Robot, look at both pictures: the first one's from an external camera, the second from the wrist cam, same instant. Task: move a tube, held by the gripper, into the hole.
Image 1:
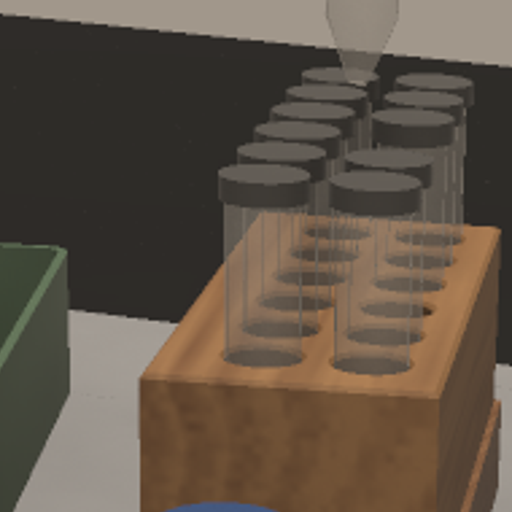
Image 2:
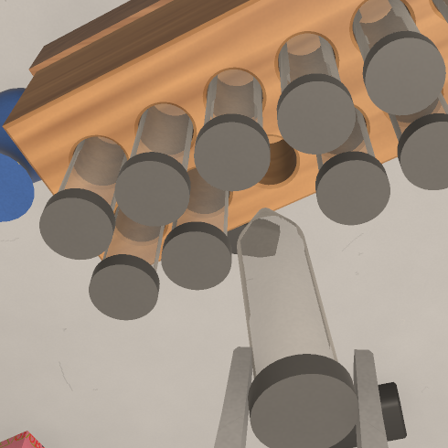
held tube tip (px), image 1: (357, 83)
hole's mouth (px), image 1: (397, 307)
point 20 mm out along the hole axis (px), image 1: (399, 220)
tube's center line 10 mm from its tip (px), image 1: (360, 36)
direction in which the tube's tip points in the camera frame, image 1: [-0.09, 0.94, 0.32]
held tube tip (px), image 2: (265, 214)
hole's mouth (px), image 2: (269, 162)
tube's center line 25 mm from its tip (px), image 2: (276, 272)
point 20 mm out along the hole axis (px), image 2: (271, 194)
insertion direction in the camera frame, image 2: [-0.03, -0.56, 0.83]
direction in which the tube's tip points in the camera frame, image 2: [-0.11, -0.55, 0.83]
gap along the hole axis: 49.2 mm
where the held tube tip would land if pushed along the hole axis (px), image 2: (262, 130)
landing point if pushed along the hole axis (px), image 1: (353, 301)
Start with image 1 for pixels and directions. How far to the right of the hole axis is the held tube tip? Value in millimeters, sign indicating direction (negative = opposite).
-9.9
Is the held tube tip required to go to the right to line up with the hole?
yes
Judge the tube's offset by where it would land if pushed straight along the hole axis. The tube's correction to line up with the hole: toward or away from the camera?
Toward
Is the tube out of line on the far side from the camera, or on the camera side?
On the far side from the camera, 3.8 mm.
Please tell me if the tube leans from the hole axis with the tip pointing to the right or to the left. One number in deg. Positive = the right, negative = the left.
-2
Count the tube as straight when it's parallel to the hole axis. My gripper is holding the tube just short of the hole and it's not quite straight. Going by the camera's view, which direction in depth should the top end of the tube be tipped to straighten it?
Toward the camera
